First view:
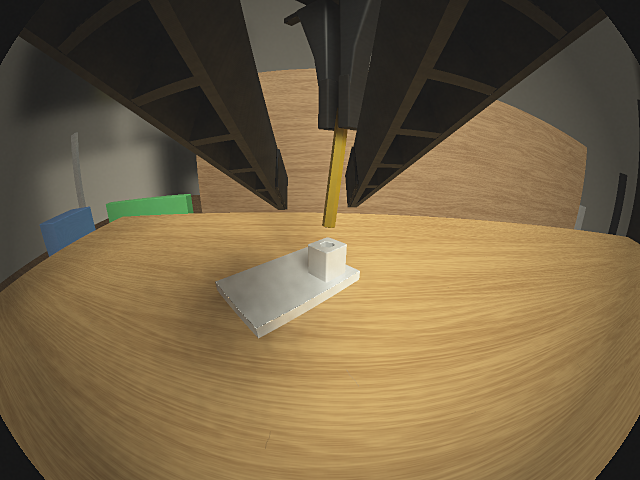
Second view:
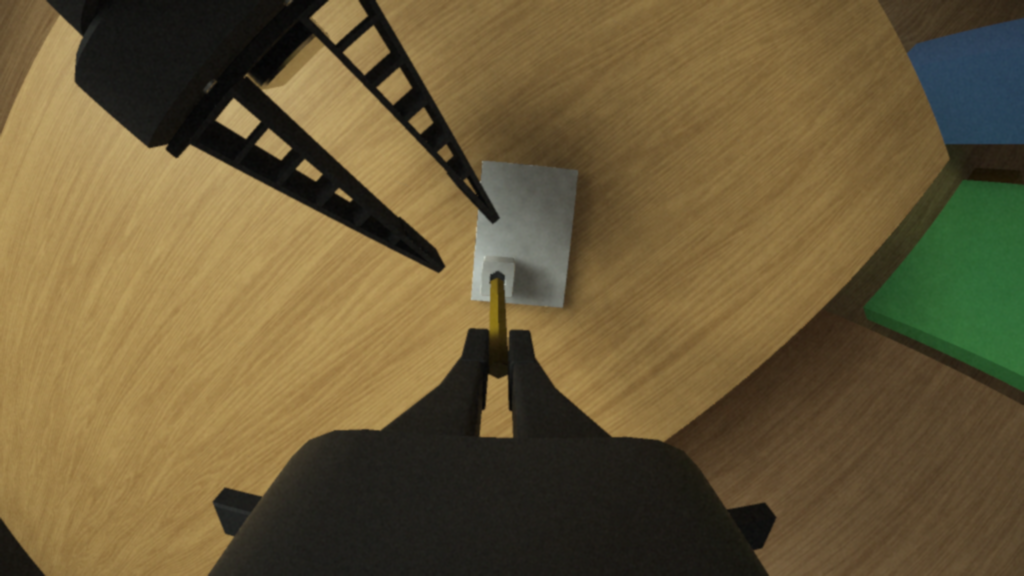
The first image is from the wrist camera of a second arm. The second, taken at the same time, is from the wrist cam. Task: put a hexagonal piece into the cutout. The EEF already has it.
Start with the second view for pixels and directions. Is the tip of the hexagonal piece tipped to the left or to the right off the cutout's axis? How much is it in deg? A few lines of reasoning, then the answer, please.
Tip at (497, 284)
50 mm back along its center line: (498, 334)
If it were straight, that would be at (495, 311)
The difference has a component of 2.3 px to the right
At about 2.52 px/mm, that's 2.3 / 2.52 = 0.9 mm
Its rear end leans asin(0.9 / 50) = 1° that way, so its tip points to the left
Final answer: 1° left
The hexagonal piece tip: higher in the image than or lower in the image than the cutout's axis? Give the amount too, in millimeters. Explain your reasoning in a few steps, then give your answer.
Tip at (497, 284), cutout at (497, 279)
Gap along the axis ≈ 11.5 mm
Pushed straight in, it lands at (497, 280)
Its miss has a component of 0.9 px toward the bottom of the picture
Scale that way ≈ 1.85 px/mm
Offset = 0.9 / 1.85 = 0.5 mm
Final answer: 0.5 mm lower
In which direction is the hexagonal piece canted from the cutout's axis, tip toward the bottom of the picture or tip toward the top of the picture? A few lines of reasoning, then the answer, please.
Tip at (497, 284)
50 mm back along its center line: (498, 334)
If it were straight, that would be at (495, 311)
The difference has a component of 24.5 px toward the bottom of the picture
At about 2.41 px/mm, that's 24.5 / 2.41 = 10.2 mm
Its rear end leans asin(10.2 / 50) = 12° that way, so its tip points toward the top of the picture
Final answer: Up
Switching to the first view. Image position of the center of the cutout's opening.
(327, 244)
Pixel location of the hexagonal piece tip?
(328, 226)
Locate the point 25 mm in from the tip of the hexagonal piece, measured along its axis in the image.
(333, 186)
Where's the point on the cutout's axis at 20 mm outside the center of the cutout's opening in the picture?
(328, 213)
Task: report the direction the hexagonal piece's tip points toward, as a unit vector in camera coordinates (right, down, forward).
[-0.12, 0.97, 0.22]
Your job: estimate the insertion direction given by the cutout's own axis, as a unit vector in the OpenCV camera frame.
[-0.01, 0.92, 0.38]
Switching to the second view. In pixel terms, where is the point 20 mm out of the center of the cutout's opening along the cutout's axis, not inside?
(497, 287)
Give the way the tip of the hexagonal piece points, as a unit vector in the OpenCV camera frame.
[-0.04, -0.41, 0.91]
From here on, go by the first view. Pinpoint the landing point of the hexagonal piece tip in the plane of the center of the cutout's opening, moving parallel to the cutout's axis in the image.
(328, 244)
